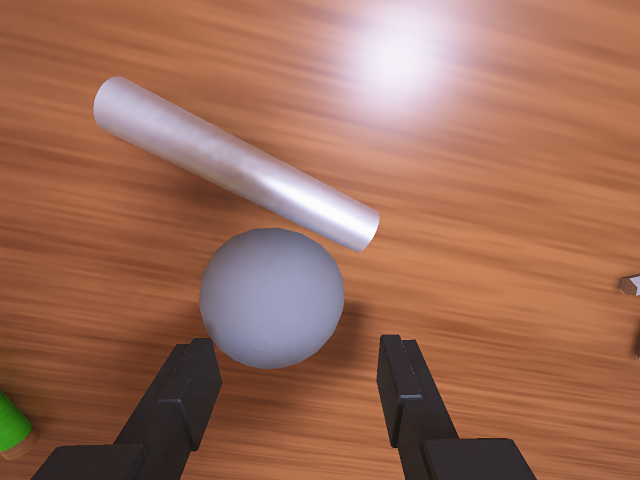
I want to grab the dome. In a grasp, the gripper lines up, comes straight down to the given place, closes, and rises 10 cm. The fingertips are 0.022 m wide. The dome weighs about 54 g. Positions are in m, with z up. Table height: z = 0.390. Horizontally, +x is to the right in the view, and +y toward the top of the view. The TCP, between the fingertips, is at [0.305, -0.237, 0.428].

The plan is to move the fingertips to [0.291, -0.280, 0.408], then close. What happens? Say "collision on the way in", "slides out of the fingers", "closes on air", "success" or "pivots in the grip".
closes on air
